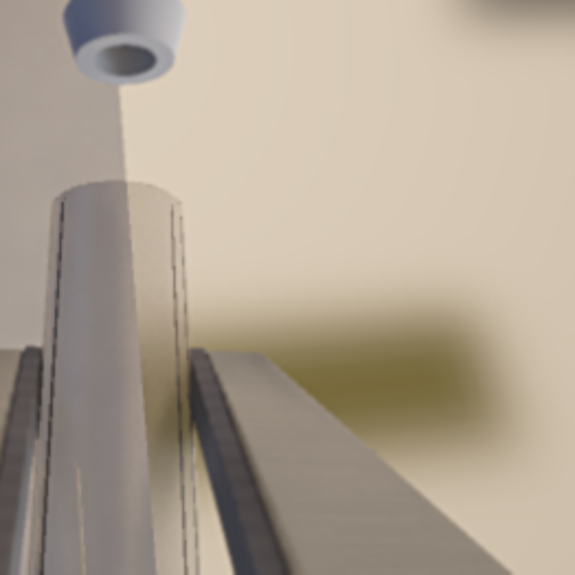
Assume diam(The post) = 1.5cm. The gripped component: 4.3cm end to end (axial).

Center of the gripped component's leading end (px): [116, 208]
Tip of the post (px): [124, 61]
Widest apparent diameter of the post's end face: 100 px
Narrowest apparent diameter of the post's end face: 51 px
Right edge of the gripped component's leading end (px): [182, 209]
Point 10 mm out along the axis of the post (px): [126, 139]
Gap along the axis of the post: 10 mm
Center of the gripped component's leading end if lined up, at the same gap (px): [126, 135]
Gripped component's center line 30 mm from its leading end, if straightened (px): [119, 457]
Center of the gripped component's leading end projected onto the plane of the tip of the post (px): [116, 145]
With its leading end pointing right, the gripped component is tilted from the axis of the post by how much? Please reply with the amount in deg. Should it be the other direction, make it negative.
1
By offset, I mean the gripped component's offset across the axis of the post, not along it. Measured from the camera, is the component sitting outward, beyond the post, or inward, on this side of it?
Outward
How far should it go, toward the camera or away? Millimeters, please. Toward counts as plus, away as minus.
+24 mm
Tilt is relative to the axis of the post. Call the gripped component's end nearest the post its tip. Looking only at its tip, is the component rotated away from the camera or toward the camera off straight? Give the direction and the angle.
Away from the camera, 5°
